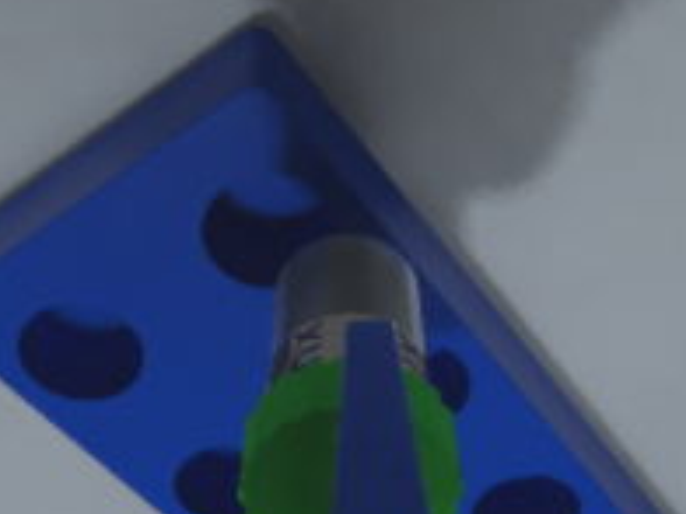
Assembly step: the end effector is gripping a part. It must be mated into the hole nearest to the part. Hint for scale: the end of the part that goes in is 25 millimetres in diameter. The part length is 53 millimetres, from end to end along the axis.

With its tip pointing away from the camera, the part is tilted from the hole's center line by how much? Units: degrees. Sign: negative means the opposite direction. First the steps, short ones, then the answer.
Tip at (346, 293)
10 mm back along its center line: (347, 324)
If it were straight, that would be at (348, 328)
The difference has a component of 3.5 px closer to the camera
At about 4.68 px/mm, that's 3.5 / 4.68 = 0.7 mm
Its tail end leans asin(0.7 / 10) = 4° that way, so its tip points farther from the camera
So: 4

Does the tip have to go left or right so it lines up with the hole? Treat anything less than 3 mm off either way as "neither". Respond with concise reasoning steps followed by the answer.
Tip at (346, 293), hole at (269, 233)
Gap along the axis ≈ 20.8 mm
Pushed straight in, it lands at (342, 229)
Its miss has a component of 73.5 px right
Scale that way ≈ 5.27 px/mm
Offset = 73.5 / 5.27 = 13.9 mm
So: left

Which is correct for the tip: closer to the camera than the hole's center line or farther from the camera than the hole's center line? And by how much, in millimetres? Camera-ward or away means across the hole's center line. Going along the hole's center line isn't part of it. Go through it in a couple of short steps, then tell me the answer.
Tip at (346, 293), hole at (269, 233)
Gap along the axis ≈ 20.8 mm
Pushed straight in, it lands at (342, 229)
Its miss has a component of 3.0 px closer to the camera
Scale that way ≈ 4.43 px/mm
Offset = 3.0 / 4.43 = 0.7 mm
So: 0.7 mm closer
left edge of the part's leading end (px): (282, 294)
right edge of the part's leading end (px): (410, 293)
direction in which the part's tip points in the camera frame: [0.00, -0.56, 0.83]
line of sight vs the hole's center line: 33°
